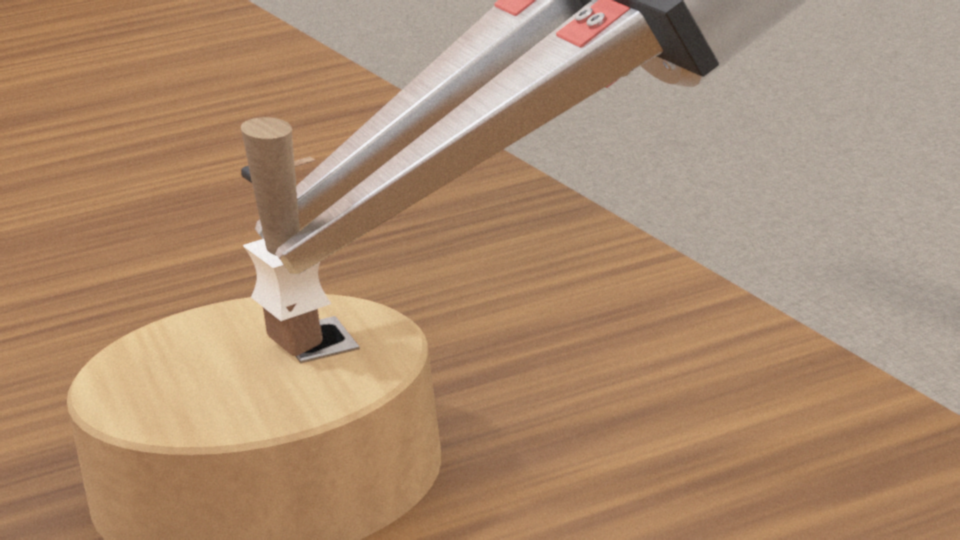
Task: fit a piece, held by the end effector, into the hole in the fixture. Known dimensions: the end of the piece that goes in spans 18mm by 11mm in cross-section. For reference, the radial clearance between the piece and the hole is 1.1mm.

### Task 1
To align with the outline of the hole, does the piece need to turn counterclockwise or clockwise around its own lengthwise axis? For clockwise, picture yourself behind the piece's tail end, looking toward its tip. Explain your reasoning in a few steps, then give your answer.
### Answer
Across its tip, its midline runs from (279, 346) to (313, 334)
Matched to the hole, that would run from (278, 344) to (314, 336)
So it's rolled about 11° counterclockwise
=> clockwise

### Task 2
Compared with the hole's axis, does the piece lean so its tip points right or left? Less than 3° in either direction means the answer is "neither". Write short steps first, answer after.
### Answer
Tip at (296, 340)
50 mm back along its center line: (272, 174)
If it were straight, that would be at (270, 171)
The difference has a component of 2.0 px right
At about 3.75 px/mm, that's 2.0 / 3.75 = 0.5 mm
Its tail end leans asin(0.5 / 50) = 1° that way, so its tip points left
=> neither

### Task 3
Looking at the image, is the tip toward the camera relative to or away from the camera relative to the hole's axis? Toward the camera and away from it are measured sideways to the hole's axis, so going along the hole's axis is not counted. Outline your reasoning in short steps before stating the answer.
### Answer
Tip at (296, 340), hole at (318, 336)
Gap along the axis ≈ 1.2 mm
Pushed straight in, it lands at (297, 344)
Its miss has a component of 4.2 px toward the camera
Scale that way ≈ 1.42 px/mm
Offset = 4.2 / 1.42 = 3.0 mm
=> toward

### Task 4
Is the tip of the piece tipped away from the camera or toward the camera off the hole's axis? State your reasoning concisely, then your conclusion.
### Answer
Tip at (296, 340)
50 mm back along its center line: (272, 174)
If it were straight, that would be at (270, 171)
The difference has a component of 3.1 px toward the camera
At about 1.15 px/mm, that's 3.1 / 1.15 = 2.7 mm
Its tail end leans asin(2.7 / 50) = 3° that way, so its tip points away from the camera
=> away

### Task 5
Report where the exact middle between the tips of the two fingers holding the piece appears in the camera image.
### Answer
(272, 251)

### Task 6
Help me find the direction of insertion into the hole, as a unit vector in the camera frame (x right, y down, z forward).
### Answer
[0.10, 0.92, 0.37]

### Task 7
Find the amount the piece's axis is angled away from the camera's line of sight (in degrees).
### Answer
64°

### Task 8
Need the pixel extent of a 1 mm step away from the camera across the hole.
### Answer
1.4

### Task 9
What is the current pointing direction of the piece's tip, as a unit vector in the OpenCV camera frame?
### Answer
[0.08, 0.90, 0.42]

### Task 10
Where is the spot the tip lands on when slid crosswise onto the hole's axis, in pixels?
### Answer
(317, 332)
